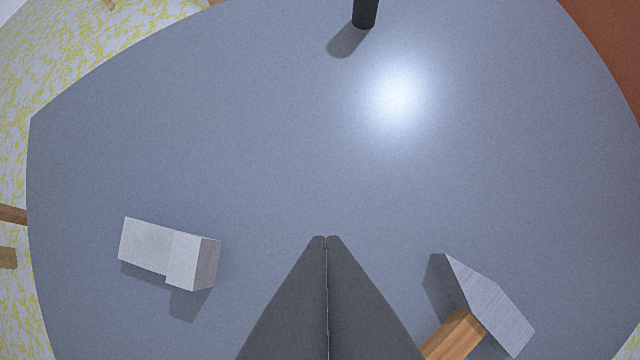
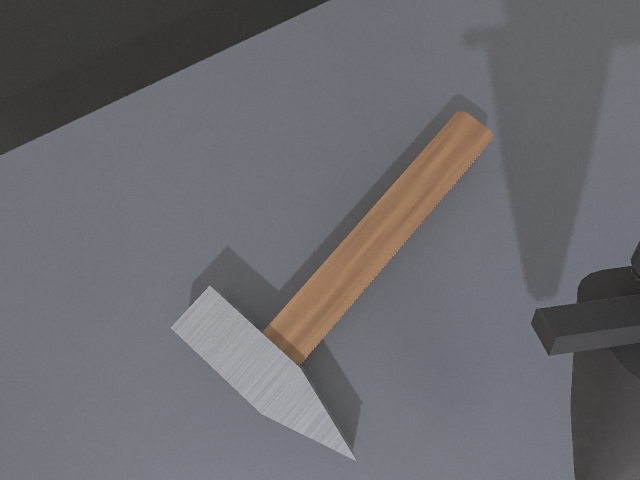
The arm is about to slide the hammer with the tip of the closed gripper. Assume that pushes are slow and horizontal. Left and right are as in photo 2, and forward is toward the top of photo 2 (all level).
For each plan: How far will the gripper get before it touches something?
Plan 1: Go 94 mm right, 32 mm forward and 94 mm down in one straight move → About 101 mm
